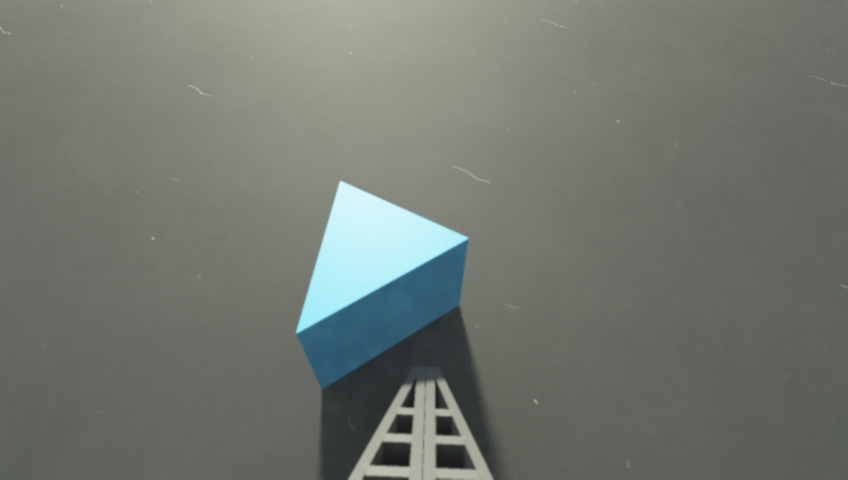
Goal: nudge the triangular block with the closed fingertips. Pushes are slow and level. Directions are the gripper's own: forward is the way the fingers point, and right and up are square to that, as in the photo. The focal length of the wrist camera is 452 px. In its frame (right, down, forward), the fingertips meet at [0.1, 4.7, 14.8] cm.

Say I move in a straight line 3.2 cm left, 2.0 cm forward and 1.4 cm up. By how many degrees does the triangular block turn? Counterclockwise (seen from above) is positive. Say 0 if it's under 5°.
-37
